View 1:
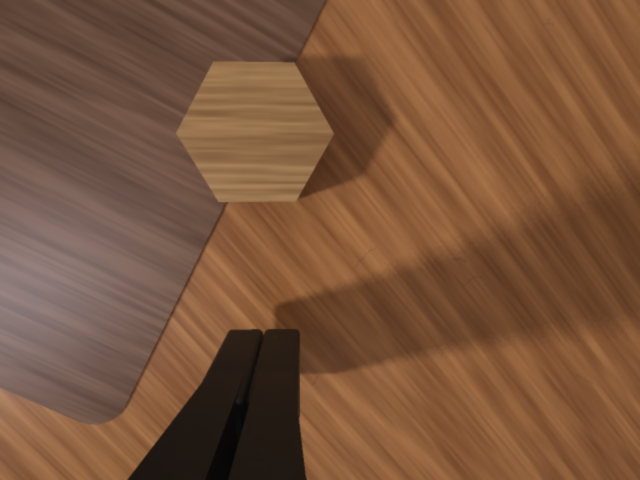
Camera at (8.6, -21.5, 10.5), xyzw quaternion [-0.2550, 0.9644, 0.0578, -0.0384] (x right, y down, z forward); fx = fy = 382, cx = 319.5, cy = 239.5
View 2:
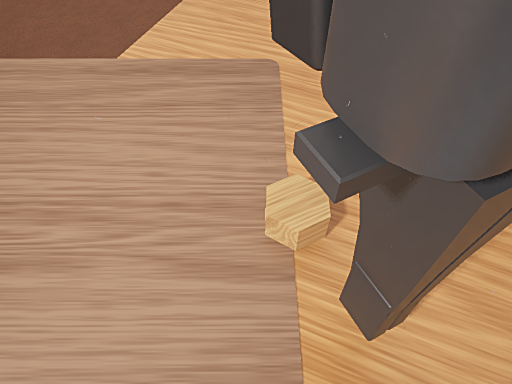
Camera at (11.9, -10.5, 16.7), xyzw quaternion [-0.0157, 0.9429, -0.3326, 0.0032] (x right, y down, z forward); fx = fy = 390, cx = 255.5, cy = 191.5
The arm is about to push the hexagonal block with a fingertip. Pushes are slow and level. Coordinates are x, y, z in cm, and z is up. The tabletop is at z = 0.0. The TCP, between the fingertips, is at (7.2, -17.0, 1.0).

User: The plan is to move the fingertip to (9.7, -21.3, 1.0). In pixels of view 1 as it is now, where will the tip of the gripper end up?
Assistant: (258, 174)

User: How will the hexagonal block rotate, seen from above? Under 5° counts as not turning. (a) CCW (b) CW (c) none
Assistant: c
